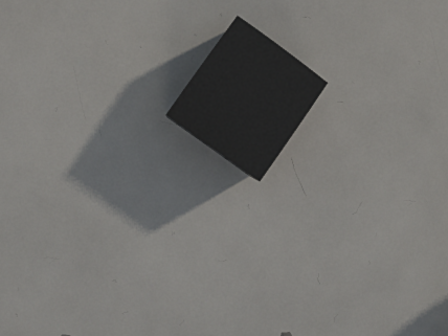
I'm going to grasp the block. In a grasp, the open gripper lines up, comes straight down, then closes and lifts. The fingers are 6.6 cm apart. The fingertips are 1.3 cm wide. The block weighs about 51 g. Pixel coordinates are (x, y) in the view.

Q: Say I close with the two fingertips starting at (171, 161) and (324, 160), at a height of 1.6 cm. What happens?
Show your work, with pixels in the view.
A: Way in: clear.
The fingers overlap it by 0.8 cm from their tips.
They only catch its edge, so the first finger pushes it aside.
Answer: A finger catches its edge, and pushes it aside.
